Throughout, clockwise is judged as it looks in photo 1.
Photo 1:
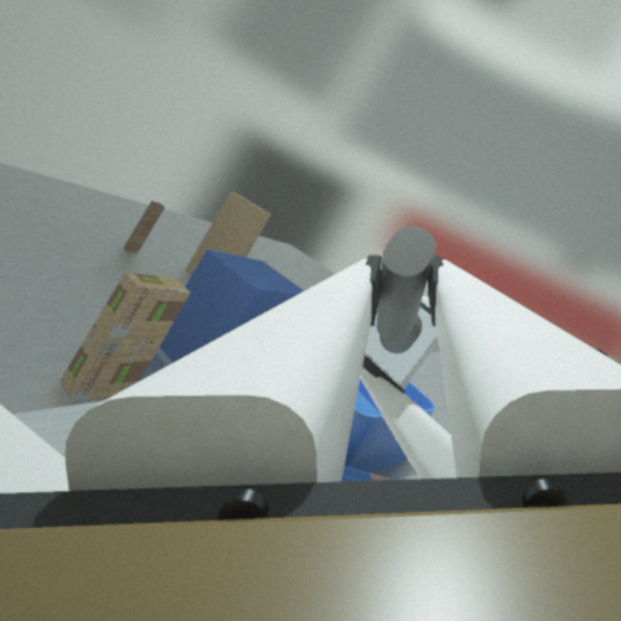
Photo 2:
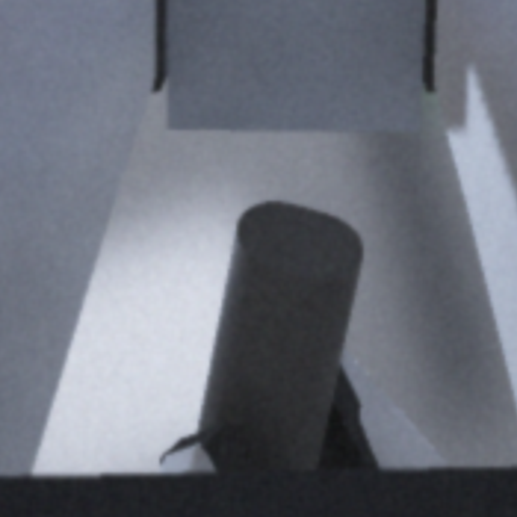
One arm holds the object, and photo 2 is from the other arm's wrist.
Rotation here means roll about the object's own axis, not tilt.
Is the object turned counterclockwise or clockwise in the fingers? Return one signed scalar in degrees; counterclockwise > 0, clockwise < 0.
-27
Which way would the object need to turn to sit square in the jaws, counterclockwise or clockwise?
Counterclockwise
